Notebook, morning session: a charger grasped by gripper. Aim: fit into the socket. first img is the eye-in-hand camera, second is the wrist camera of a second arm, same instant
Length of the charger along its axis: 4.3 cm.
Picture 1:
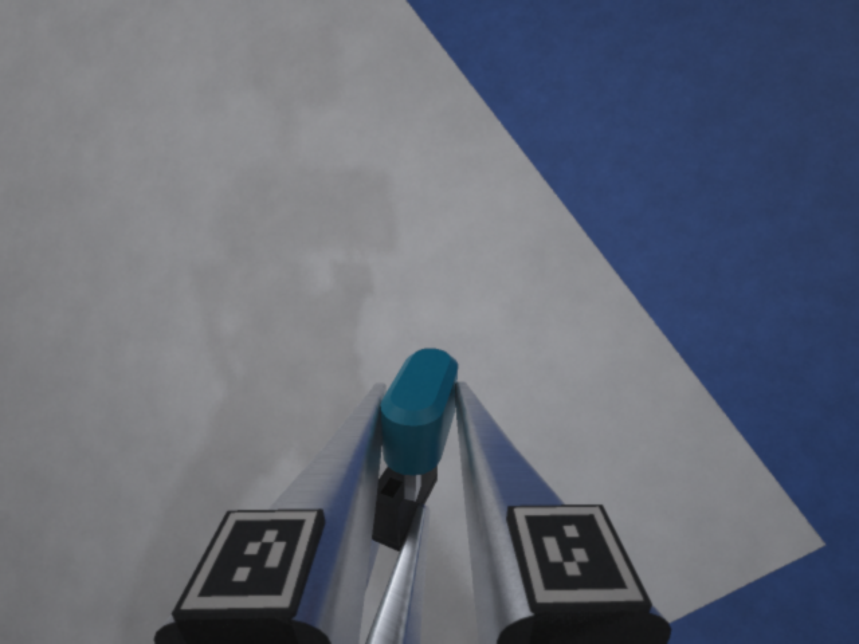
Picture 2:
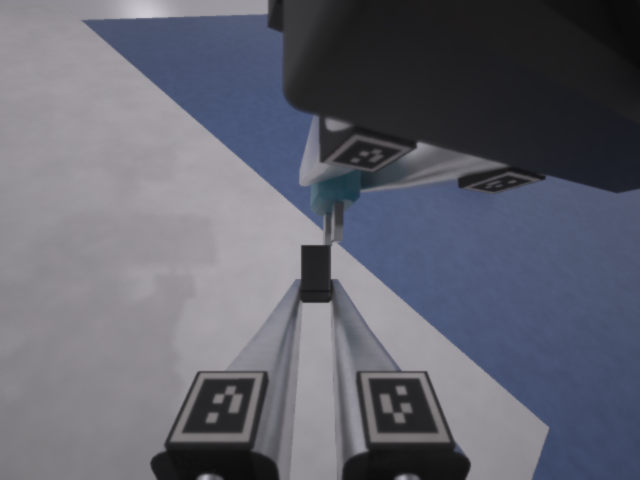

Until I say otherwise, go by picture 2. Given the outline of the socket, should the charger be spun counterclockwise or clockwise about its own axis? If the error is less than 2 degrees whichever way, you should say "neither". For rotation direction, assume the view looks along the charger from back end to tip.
Clockwise
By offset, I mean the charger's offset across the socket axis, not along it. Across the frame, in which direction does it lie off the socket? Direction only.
right
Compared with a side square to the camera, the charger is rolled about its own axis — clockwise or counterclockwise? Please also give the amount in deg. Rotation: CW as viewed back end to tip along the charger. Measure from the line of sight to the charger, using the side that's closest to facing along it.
12 degrees counterclockwise
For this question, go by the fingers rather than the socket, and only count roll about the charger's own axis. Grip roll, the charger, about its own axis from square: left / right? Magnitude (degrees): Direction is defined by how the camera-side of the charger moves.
15 degrees left
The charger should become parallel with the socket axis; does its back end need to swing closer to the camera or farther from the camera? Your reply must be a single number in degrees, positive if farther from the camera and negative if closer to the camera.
0
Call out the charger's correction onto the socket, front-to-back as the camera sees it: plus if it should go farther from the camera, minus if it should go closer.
+1 mm
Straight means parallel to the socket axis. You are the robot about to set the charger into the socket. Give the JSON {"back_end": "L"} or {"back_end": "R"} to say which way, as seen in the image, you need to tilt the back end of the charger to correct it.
{"back_end": "L"}
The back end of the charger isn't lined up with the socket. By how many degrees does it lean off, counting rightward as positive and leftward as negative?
+2°
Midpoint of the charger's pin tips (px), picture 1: x=420, y=469
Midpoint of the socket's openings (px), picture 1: x=405, y=466
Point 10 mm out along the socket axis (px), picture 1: x=404, y=446
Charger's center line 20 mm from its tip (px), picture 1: x=421, y=429
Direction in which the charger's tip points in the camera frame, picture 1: [-0.03, 0.90, 0.44]
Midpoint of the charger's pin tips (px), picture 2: x=331, y=244
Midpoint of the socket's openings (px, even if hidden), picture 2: x=316, y=249
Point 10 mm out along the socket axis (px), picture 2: x=316, y=229
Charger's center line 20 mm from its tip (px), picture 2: x=332, y=204
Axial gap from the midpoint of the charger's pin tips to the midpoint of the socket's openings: 2 mm
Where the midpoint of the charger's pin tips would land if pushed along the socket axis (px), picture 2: x=331, y=249
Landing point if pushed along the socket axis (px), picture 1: x=421, y=474
